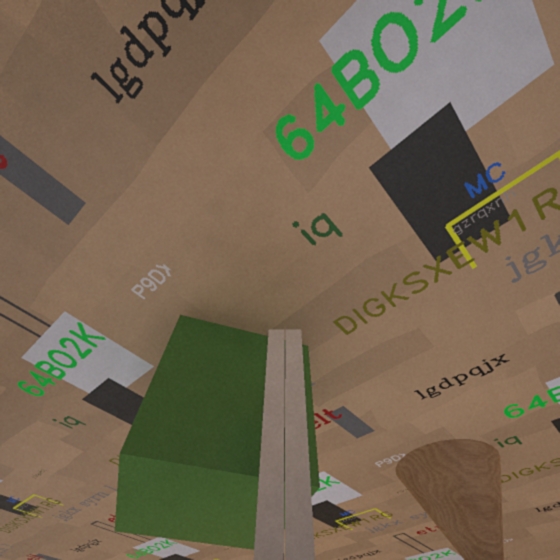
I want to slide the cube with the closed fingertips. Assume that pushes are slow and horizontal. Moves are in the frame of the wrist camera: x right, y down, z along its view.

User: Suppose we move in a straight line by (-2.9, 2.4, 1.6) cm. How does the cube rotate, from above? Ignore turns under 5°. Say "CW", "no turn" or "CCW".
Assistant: CCW
